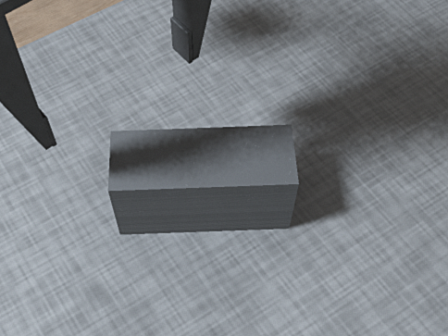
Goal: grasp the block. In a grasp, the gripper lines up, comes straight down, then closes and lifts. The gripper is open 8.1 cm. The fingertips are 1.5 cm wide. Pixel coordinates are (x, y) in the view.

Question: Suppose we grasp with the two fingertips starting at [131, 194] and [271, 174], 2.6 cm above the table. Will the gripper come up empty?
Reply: Yes
